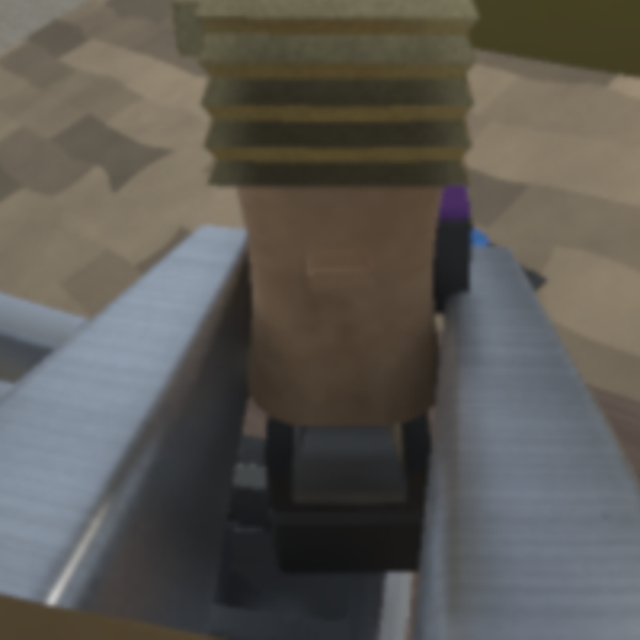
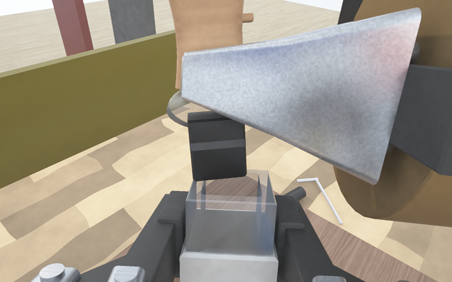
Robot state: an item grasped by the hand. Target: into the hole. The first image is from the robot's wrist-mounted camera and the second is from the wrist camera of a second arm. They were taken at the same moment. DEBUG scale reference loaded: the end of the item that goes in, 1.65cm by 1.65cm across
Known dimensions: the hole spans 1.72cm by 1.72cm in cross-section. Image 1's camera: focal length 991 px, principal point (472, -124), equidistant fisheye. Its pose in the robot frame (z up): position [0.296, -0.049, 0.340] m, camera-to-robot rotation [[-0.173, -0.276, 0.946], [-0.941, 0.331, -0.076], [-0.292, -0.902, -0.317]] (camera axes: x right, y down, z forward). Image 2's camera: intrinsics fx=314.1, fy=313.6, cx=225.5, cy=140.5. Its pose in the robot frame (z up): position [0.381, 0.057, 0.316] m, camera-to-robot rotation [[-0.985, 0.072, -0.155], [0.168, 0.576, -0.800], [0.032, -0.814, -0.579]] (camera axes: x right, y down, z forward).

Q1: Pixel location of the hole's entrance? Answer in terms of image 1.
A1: (278, 550)

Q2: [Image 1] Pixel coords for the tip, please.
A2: (352, 520)

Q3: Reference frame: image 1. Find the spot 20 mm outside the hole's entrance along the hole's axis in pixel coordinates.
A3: (259, 446)

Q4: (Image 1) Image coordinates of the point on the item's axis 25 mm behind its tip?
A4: (345, 367)

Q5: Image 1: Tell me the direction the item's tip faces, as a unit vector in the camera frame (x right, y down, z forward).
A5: [-0.04, 0.97, 0.24]

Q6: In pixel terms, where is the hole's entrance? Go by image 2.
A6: (231, 182)

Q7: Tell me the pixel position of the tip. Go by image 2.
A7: (218, 169)

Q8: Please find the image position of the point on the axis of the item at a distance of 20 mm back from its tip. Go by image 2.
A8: (213, 109)

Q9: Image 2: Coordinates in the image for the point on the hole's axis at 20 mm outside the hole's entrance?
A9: (234, 118)

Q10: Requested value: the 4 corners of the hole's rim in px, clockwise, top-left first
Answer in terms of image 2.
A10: (206, 171), (258, 173), (262, 197), (200, 194)

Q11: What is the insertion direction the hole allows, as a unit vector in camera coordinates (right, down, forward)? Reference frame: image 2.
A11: [-0.03, 0.96, 0.28]

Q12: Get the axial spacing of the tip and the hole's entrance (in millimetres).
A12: 0.9

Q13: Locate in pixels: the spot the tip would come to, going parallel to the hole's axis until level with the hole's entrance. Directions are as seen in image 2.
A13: (218, 172)

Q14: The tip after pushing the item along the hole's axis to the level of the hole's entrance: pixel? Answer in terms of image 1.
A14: (353, 525)

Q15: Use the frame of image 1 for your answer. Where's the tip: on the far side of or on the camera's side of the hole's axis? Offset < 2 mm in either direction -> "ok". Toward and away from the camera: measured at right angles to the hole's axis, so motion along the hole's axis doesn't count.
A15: Far side

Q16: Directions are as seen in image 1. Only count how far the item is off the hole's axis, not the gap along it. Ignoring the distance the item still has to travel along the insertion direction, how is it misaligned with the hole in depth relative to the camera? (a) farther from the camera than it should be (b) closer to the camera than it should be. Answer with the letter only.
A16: a

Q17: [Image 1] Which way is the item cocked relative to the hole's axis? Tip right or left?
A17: Left

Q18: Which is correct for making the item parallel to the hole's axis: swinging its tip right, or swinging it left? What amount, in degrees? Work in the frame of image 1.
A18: 1.5 deg right

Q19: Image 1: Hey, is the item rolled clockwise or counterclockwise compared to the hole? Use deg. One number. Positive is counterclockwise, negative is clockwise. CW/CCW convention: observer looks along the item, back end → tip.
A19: 8.4

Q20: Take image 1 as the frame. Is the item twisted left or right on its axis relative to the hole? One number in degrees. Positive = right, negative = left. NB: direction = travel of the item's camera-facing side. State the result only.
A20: 8.4

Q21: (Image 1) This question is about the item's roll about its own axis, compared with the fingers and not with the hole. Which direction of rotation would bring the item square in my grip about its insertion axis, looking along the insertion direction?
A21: Clockwise

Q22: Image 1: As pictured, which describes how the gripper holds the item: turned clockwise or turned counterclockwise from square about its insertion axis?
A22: It's held turned counterclockwise from square.

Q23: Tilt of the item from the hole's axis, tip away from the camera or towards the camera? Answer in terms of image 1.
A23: Towards

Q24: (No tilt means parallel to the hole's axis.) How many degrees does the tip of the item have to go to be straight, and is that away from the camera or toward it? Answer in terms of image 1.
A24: 4.8°, away from the camera

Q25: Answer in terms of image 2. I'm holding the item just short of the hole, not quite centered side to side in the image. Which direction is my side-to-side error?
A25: Leftward.

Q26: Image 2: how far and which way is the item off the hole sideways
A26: 4.4 mm left
